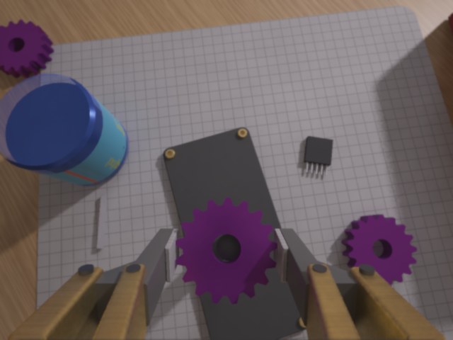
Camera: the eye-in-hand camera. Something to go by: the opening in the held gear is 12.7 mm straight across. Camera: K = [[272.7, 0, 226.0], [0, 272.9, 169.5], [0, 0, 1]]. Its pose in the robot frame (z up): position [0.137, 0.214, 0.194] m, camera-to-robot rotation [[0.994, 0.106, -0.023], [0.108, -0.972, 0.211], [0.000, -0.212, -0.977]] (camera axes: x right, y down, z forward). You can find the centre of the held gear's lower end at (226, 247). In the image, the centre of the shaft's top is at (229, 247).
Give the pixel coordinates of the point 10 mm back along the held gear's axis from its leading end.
(226, 248)
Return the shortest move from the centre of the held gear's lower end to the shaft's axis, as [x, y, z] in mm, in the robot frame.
[1.4, 0.2, 0.0]
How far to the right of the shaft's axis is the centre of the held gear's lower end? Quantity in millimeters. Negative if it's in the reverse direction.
-1.4
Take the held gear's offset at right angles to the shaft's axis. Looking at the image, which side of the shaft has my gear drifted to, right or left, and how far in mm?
Left, 1.4 mm
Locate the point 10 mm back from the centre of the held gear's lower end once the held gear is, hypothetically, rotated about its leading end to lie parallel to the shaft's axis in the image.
(226, 248)
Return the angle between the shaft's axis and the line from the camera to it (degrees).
4°
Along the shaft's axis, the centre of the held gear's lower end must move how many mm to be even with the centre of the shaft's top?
Unclear when looking along the axis: probably 0 to 11 mm. A side view would help.
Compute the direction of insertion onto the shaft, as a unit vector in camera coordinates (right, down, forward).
[0.00, 0.21, 0.98]
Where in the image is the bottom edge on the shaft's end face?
(229, 260)
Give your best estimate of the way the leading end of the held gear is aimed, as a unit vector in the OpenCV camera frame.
[-0.01, 0.21, 0.98]
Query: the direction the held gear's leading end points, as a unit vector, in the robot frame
[-0.01, 0.00, -1.00]
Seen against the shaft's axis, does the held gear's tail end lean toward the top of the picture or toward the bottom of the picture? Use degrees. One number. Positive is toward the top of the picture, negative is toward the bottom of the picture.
0
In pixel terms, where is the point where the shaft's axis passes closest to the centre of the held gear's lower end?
(229, 247)
